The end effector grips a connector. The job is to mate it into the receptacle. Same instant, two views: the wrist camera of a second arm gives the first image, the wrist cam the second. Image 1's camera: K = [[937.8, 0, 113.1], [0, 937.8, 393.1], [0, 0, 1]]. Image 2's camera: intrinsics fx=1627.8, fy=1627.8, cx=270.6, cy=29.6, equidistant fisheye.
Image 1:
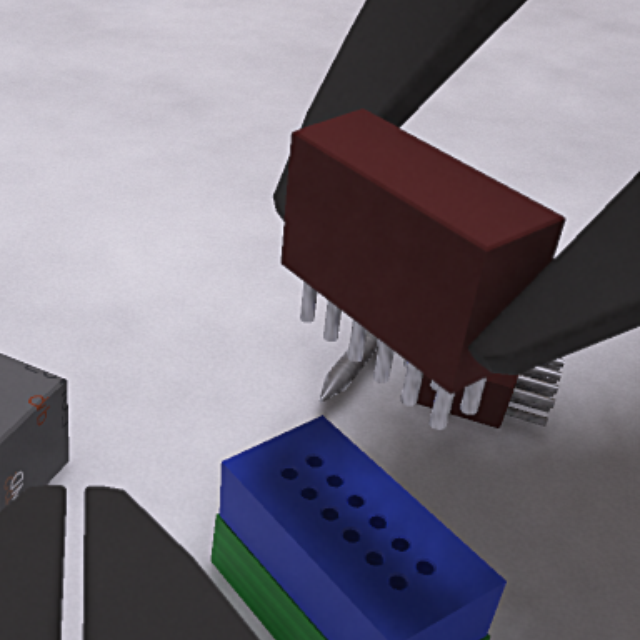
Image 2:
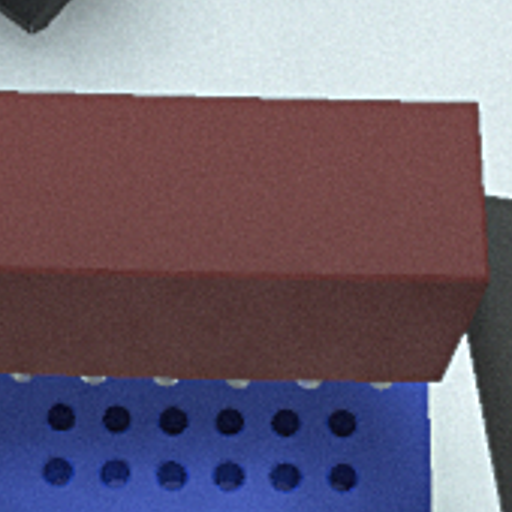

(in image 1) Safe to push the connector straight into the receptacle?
Yes. It's lined up and straight, so guide it straight in.
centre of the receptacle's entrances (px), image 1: [354, 517]
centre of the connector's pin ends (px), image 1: [382, 360]
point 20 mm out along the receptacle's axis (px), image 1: [371, 422]
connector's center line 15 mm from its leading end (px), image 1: [400, 265]
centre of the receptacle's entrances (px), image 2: [200, 447]
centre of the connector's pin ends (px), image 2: [202, 339]
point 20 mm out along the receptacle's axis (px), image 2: [202, 383]
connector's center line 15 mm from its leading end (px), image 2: [204, 265]
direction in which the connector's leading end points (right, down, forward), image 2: [-0.04, 0.49, 0.87]
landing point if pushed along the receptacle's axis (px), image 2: [200, 448]
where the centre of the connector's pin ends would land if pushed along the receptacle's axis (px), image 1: [354, 516]
